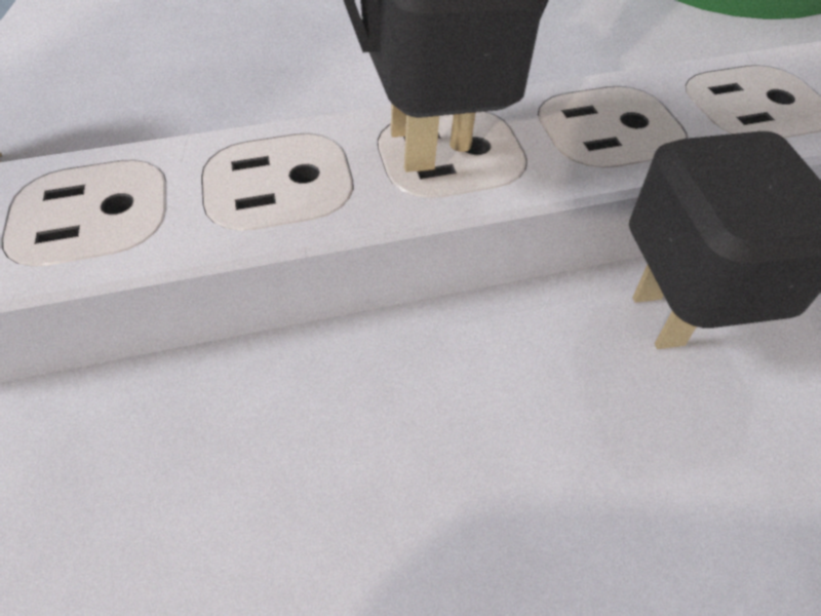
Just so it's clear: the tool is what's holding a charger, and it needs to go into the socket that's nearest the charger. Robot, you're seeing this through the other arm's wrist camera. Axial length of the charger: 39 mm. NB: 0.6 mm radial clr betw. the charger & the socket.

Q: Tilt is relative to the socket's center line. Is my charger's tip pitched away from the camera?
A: No.
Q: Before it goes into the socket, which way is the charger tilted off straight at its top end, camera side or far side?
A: Far side
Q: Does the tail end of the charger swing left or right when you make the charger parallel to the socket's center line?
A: left
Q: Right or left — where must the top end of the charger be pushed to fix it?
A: It must be pushed to the left.
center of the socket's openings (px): [451, 149]
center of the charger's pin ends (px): [434, 149]
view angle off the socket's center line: 52 degrees
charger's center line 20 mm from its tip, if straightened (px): [436, 64]
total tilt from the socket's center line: 4 degrees
